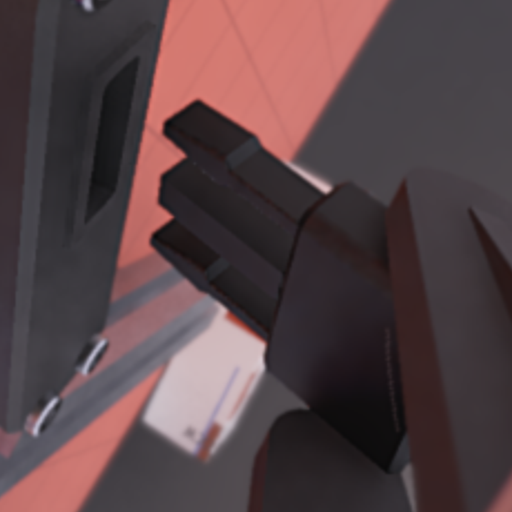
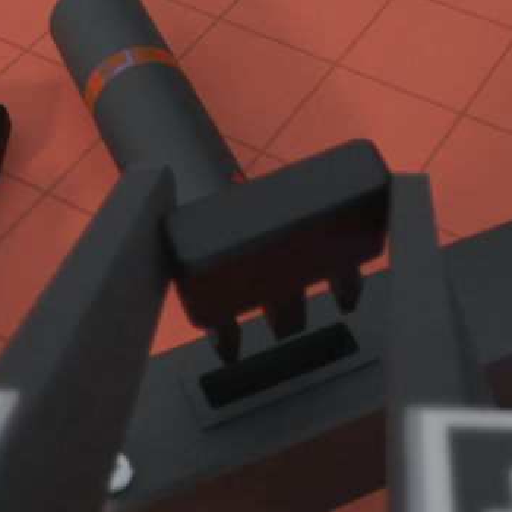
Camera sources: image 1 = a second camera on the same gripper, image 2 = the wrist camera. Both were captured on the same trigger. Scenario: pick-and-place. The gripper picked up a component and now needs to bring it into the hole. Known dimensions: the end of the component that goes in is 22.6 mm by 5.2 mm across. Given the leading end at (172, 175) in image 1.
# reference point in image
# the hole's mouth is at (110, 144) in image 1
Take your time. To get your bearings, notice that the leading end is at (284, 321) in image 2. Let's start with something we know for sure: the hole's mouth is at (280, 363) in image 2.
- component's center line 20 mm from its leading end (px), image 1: (316, 288)
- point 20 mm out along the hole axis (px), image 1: (271, 242)
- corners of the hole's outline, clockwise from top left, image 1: (104, 85), (141, 50), (115, 193), (83, 227)
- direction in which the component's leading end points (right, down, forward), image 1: [-0.75, -0.54, 0.38]
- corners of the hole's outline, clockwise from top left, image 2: (196, 376), (343, 319), (362, 351), (211, 411)
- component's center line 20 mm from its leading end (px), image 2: (281, 261)
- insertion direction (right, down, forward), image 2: [-0.01, 0.62, 0.79]
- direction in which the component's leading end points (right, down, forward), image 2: [-0.02, 0.44, 0.90]
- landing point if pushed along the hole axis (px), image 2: (285, 347)
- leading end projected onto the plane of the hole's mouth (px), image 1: (120, 143)

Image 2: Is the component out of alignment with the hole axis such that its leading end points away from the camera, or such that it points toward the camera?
away

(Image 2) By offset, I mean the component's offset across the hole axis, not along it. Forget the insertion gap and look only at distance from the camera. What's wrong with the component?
Too far from the camera.

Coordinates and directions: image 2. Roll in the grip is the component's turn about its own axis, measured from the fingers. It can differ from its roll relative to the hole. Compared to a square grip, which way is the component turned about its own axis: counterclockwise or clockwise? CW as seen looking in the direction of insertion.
counterclockwise

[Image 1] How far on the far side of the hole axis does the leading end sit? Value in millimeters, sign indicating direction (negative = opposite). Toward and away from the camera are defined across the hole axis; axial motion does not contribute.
3

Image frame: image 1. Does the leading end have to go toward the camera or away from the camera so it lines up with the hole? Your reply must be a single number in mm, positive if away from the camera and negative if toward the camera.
-3
